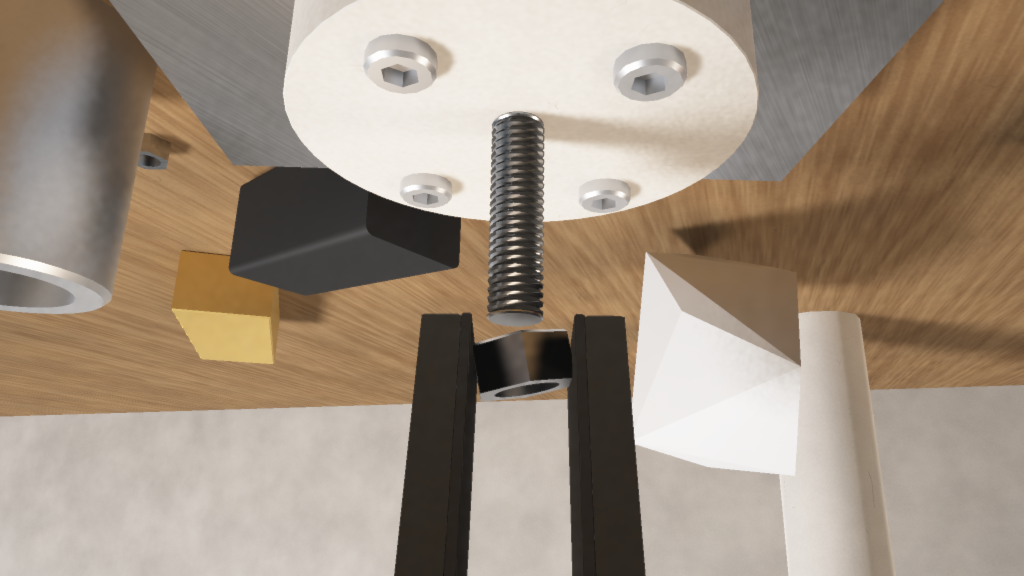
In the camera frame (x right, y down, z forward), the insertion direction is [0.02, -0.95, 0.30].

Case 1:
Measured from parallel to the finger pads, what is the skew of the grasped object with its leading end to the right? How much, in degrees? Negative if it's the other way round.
-11

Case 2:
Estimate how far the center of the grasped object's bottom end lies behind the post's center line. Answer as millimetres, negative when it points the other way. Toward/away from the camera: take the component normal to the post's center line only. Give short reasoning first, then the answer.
Leading end at [518, 341], post at [515, 319]
Gap along the axis ≈ 1.9 mm
Pushed straight on, it lands at [518, 323]
Its miss has a component of 3.8 px away from the viewer
Scale that way ≈ 2.43 px/mm
Offset = 3.8 / 2.43 = 1.6 mm
Answer: 1.6

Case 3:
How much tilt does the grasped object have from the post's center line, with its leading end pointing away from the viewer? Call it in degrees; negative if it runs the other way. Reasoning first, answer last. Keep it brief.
Leading end at [518, 341]
10 mm back along its center line: [535, 438]
If it were straight, that would be at [517, 439]
The difference has a component of 0.1 px away from the viewer
At about 0.93 px/mm, that's 0.1 / 0.93 = 0.1 mm
Its back end leans asin(0.1 / 10) = 1° that way, so its leading end points toward the viewer
Answer: -1

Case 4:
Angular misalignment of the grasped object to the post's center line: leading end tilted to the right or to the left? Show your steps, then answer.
Leading end at [518, 341]
10 mm back along its center line: [535, 438]
If it were straight, that would be at [517, 439]
The difference has a component of 18.6 px to the right
At about 10.03 px/mm, that's 18.6 / 10.03 = 1.9 mm
Its back end leans asin(1.9 / 10) = 11° that way, so its leading end points to the left
Answer: Left
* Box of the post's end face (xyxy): [487, 312, 543, 326]
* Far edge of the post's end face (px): [515, 326]
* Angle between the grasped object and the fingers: 20 degrees
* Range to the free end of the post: 7.2 cm
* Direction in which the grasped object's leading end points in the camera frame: [-0.17, -0.94, 0.28]
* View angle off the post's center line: 75 degrees
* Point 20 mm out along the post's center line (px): [511, 525]
